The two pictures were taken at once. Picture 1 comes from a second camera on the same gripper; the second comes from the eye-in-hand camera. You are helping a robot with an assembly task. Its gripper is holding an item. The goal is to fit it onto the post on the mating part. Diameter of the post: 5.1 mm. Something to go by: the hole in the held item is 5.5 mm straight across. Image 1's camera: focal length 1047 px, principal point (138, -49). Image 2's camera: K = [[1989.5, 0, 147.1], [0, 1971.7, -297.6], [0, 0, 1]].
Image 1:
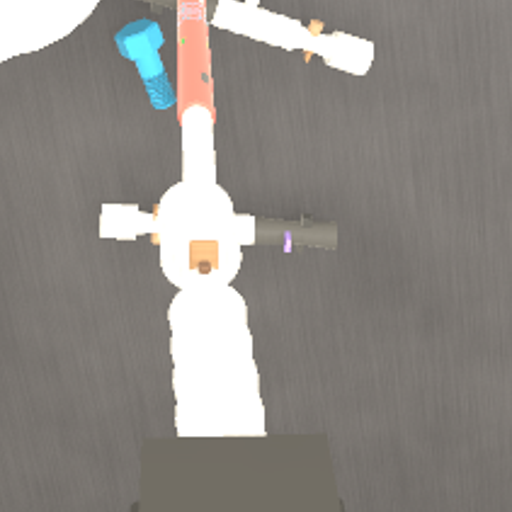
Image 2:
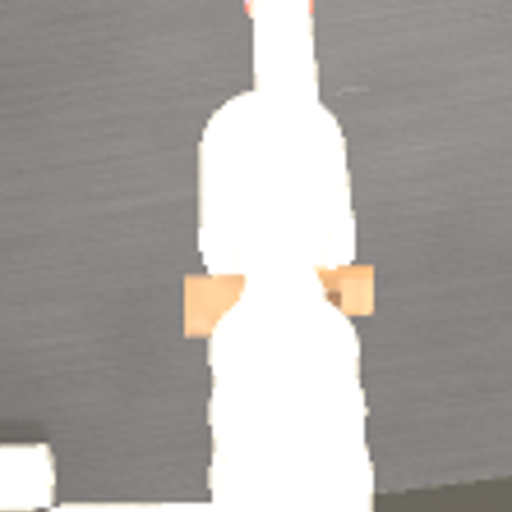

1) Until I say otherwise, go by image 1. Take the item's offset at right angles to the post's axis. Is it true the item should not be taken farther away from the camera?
Yes

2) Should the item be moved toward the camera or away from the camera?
toward the camera

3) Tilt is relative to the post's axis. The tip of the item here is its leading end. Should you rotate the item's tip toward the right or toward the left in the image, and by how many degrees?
Toward the right, 3°

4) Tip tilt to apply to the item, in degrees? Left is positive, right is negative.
-3°

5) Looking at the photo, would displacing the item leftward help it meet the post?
No
